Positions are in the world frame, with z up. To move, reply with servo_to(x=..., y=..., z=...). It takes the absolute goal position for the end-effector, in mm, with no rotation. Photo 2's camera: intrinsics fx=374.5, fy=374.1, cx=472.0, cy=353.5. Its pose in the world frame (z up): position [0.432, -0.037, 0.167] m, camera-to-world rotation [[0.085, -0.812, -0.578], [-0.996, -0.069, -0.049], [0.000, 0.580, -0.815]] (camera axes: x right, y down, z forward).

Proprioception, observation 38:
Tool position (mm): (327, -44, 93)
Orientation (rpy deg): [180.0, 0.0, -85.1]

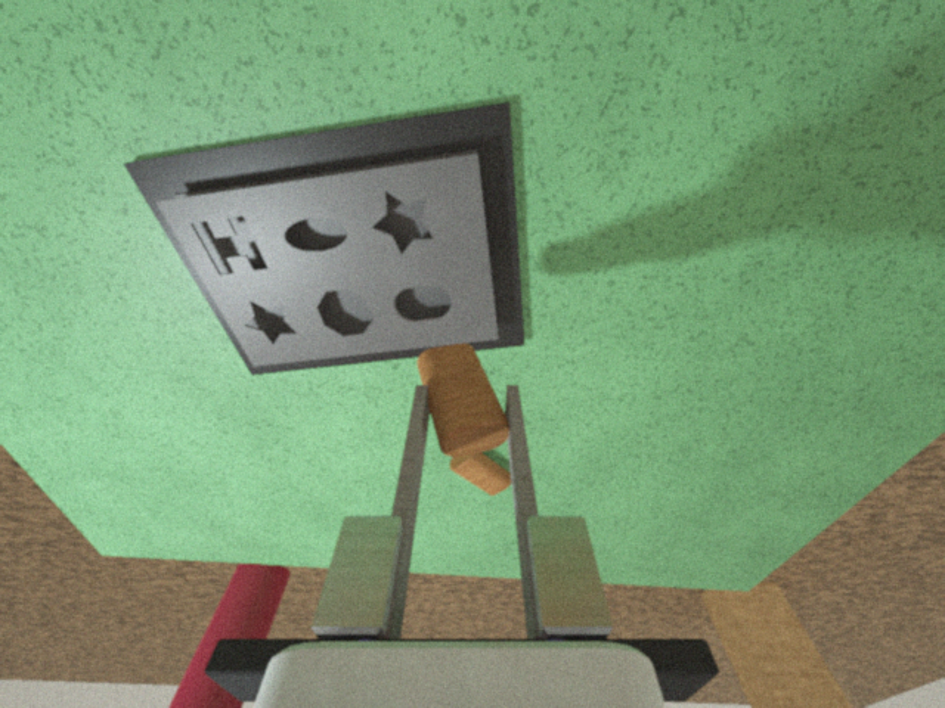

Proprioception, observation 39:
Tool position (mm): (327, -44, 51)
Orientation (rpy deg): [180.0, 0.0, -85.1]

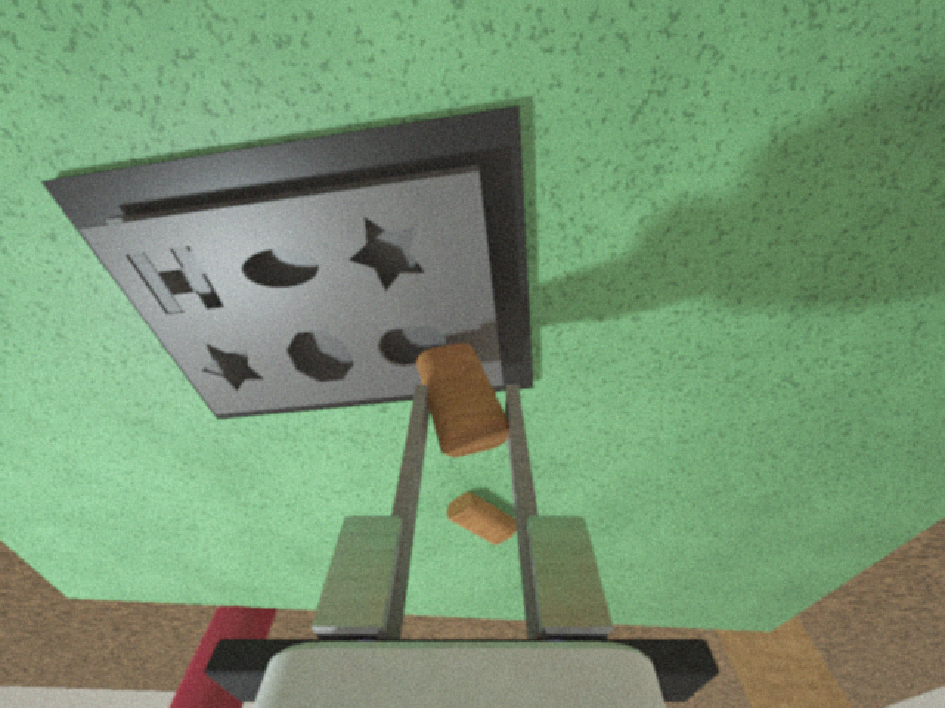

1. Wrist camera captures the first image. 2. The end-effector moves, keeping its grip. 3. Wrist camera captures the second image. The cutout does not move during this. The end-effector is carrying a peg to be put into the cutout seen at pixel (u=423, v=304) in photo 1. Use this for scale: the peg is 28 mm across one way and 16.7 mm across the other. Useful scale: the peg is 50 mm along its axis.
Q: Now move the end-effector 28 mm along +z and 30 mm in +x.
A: servo_to(x=357, y=-44, z=79)
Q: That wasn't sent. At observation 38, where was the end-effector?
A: (327, -44, 93)
